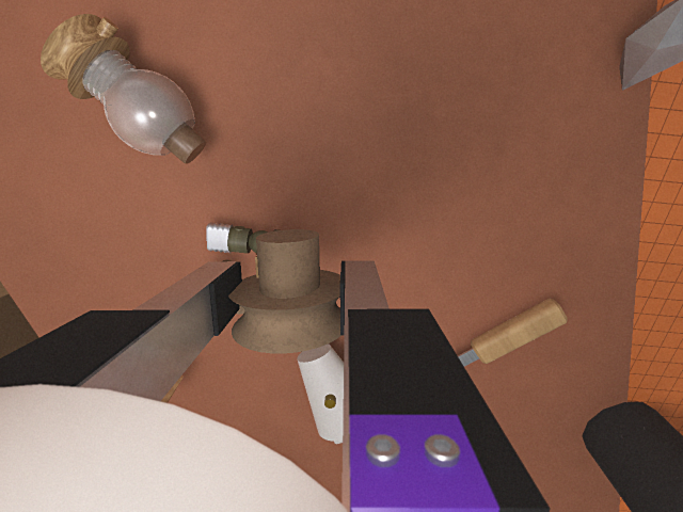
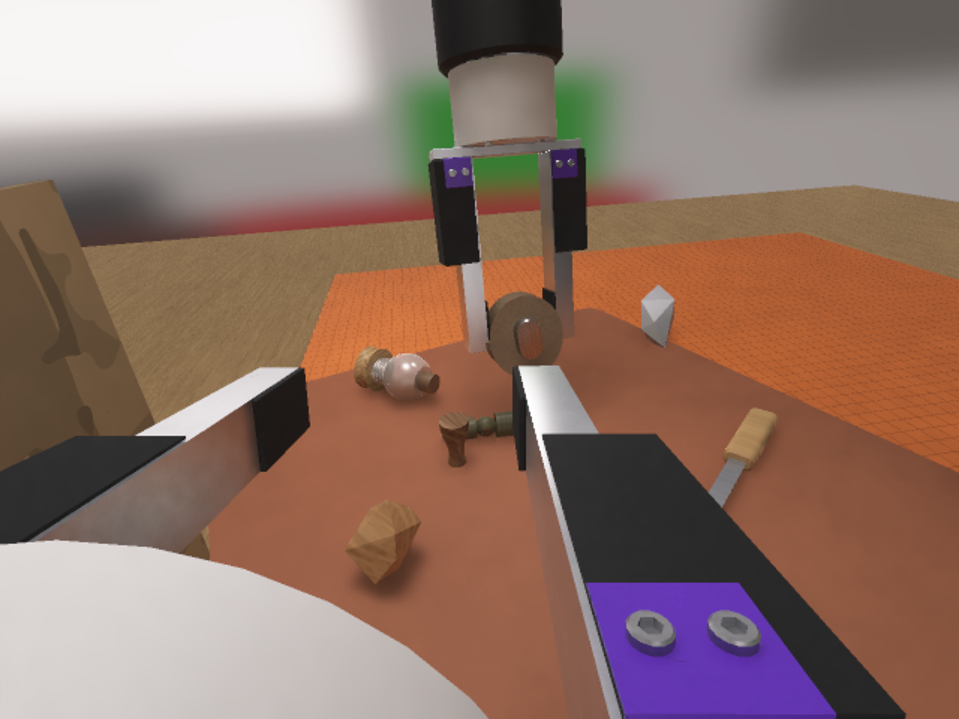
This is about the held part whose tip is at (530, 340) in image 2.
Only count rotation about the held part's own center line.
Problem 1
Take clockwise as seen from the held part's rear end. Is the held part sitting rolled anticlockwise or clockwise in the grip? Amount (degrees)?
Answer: 7.0° clockwise

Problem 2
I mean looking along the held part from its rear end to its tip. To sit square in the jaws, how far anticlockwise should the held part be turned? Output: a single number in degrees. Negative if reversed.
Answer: 7.0

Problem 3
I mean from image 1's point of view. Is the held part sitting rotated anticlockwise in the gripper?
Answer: no

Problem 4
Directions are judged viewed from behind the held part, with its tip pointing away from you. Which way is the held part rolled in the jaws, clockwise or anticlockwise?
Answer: clockwise
